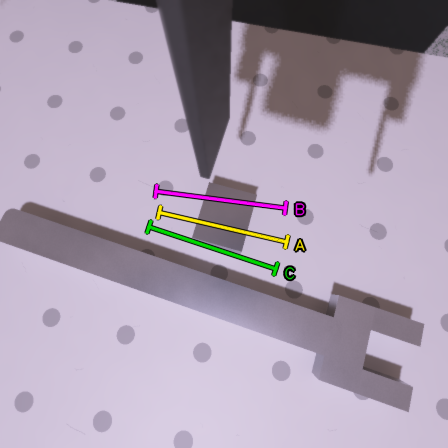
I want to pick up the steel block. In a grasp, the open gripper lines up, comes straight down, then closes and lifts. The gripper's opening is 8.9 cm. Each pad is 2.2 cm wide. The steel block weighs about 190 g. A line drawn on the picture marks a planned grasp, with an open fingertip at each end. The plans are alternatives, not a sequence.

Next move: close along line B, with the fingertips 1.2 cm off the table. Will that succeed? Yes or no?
Yes

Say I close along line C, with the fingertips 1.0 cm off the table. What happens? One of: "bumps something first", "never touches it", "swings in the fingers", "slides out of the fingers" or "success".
success
